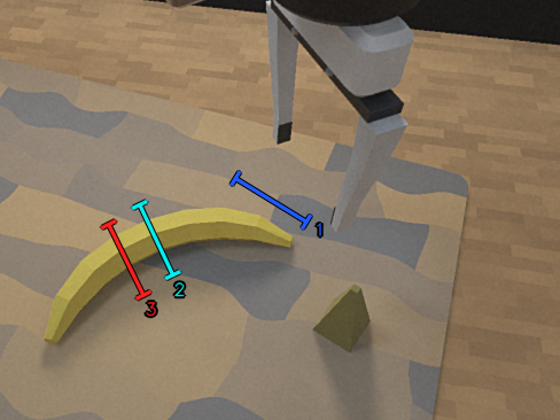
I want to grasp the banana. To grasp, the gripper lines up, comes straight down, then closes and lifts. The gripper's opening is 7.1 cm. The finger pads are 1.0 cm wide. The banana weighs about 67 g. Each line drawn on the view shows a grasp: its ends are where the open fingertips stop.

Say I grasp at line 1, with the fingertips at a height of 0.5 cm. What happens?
The fingers miss it, and close on air.
